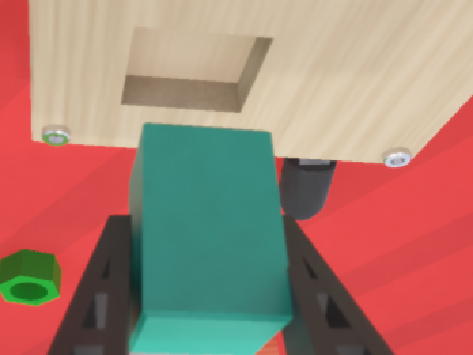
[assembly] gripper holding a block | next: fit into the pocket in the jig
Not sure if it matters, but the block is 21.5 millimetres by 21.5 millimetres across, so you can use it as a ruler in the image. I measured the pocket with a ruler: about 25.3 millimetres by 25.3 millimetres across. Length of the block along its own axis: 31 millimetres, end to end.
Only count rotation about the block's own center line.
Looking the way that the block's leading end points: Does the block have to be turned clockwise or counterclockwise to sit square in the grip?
counterclockwise
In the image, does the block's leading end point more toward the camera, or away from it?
away
